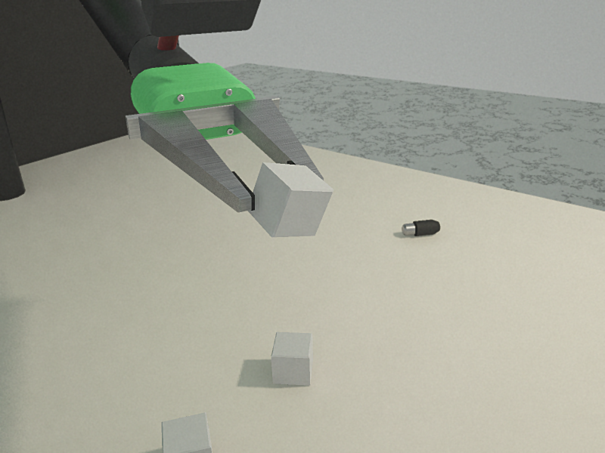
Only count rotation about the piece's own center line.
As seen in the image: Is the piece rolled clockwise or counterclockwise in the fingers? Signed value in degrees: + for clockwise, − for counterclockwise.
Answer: 18

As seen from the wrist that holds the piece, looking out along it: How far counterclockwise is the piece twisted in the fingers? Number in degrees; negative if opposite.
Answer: 18

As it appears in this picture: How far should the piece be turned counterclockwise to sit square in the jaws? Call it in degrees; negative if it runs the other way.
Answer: 18

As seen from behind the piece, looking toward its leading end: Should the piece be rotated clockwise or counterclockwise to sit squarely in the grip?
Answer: Clockwise

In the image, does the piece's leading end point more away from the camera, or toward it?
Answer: Toward
